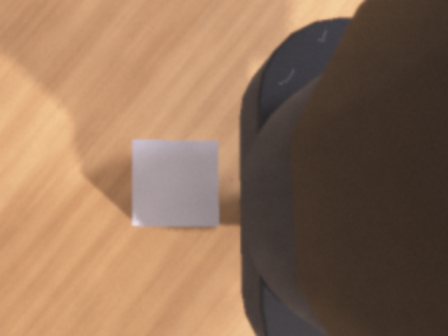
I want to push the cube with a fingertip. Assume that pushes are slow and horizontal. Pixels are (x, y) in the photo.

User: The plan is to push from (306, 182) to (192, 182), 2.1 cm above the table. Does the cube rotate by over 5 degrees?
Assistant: No.

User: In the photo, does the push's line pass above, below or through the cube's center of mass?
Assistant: Through it

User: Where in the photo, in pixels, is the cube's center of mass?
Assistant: (172, 184)

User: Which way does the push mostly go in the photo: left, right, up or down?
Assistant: left
